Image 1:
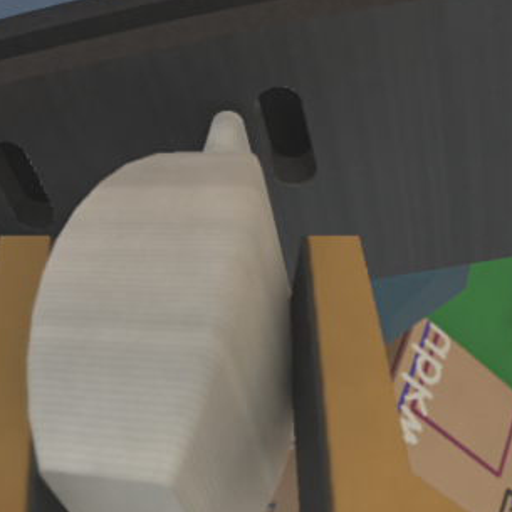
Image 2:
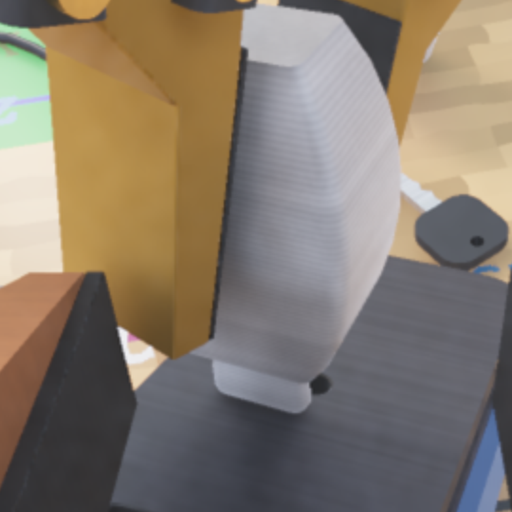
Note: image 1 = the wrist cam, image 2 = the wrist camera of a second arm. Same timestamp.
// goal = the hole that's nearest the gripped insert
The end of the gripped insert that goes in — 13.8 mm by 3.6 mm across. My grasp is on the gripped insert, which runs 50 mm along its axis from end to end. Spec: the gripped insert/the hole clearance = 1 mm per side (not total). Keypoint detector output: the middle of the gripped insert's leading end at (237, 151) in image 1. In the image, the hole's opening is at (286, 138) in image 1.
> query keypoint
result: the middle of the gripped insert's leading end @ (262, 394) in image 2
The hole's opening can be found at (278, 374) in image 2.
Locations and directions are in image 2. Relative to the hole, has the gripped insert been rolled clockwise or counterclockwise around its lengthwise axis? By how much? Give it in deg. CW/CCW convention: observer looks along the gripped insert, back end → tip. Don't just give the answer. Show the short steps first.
Across its tip, its midline runs from (220, 382) to (306, 406)
Matched to the hole, that would run from (219, 383) to (306, 405)
So it's rolled about 2° clockwise
Answer: 2 degrees clockwise
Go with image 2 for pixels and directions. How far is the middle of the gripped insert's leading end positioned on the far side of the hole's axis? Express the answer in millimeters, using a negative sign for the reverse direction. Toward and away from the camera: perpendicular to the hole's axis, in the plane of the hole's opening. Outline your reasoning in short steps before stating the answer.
Image 2: tip at (262, 394), hole at (278, 374)
Image 1: tip at (237, 151), hole at (286, 138)
Let g be the gap along the axis, d the offset away from image 2's camera, and s the offset to the right in image 2
s ≈ -2.2 mm
In image 2 it looks -2.8 mm out along the axis: 0.84 g + 0.55 d + 0.01 s = -2.8
In image 1 it looks -6.2 mm across the axis (right is positive): 0.87 d + 0.49 s = -6.2
Solving: g = 0.5 mm, d = -5.9 mm
Answer: -5.9
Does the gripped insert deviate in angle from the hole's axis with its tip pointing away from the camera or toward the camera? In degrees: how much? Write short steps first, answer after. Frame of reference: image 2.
If it were straight, the gripped insert would be seen about 56° from end-on
It's seen about 45° from end-on
Its back end leans 56 - 45 = 11° toward the camera, so its tip points away from the camera
Answer: 11 degrees away
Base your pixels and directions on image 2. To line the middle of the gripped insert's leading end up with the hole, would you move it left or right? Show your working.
Tip at (262, 394), hole at (278, 374)
Gap along the axis ≈ 0.5 mm
Pushed straight in, it lands at (262, 397)
Its miss has a component of 15.6 px left
Scale that way ≈ 7.15 px/mm
Offset = 15.6 / 7.15 = 2.2 mm
Answer: right
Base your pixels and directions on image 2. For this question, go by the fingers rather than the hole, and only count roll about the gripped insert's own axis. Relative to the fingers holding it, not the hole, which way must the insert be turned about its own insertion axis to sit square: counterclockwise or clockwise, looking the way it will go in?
Clockwise
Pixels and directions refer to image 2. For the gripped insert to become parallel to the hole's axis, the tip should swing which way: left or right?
left
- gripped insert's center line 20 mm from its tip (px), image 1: (203, 276)
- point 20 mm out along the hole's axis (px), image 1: (295, 258)
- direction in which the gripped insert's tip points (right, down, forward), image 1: [0.23, -0.74, 0.63]
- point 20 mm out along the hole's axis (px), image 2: (282, 245)
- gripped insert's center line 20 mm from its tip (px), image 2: (251, 276)
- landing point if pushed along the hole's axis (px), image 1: (237, 149)
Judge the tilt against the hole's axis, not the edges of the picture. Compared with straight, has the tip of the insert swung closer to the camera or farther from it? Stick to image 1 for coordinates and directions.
closer
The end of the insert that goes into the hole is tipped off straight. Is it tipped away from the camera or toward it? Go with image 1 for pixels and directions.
toward
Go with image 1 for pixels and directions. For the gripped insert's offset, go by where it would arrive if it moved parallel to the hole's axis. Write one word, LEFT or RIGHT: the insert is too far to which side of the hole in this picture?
LEFT
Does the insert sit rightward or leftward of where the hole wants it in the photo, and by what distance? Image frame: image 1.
Leftward, 6.1 mm
